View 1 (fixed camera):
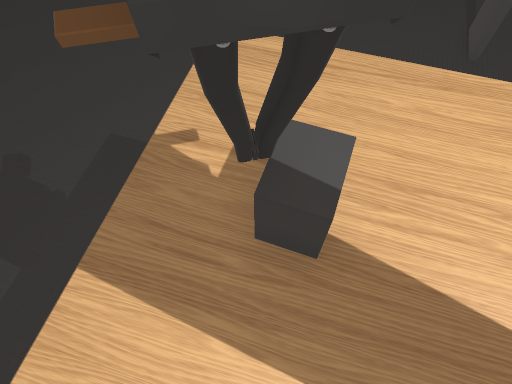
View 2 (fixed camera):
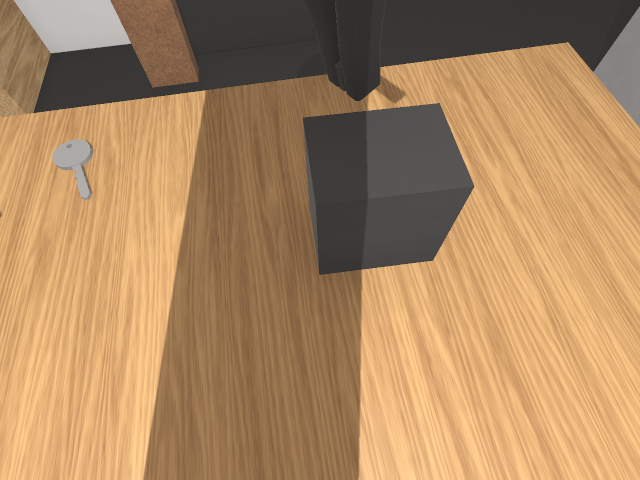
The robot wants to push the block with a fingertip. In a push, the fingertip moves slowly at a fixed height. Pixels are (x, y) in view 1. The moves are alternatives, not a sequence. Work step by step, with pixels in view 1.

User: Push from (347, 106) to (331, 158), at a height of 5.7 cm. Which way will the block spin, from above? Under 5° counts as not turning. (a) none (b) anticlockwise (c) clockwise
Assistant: Center of mass: (302, 191)
Looking along the push, its line passes 1.3 cm left of the center of mass.
Pushing on the left turns it clockwise.
Answer: c

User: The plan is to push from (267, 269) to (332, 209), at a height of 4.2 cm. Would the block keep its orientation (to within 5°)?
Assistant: Center of mass: (302, 191)
Looking along the push, its line passes 2.7 cm right of the center of mass.
Pushing on the right turns it counterclockwise.
Answer: No.
